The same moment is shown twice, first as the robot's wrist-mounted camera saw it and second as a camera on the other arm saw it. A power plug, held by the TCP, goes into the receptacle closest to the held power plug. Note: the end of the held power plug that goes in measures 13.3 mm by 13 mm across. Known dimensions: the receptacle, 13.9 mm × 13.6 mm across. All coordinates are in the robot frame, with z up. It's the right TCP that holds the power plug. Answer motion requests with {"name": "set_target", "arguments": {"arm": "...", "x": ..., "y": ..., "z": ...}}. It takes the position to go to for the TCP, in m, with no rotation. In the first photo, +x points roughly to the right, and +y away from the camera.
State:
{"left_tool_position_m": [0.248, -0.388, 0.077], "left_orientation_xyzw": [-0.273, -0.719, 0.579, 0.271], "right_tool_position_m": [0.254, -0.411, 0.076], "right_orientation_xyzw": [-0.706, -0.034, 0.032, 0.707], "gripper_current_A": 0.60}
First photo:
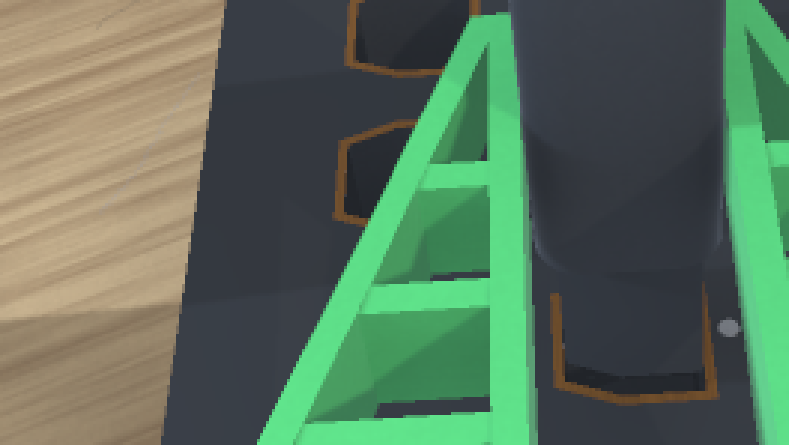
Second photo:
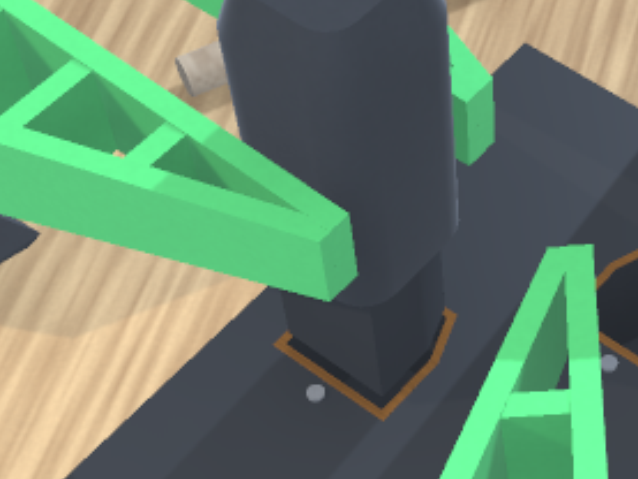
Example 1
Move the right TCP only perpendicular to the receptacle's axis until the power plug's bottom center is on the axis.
{"name": "set_target", "arguments": {"arm": "right", "x": 0.254, "y": -0.411, "z": 0.076}}
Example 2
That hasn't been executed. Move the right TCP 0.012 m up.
{"name": "set_target", "arguments": {"arm": "right", "x": 0.254, "y": -0.411, "z": 0.088}}
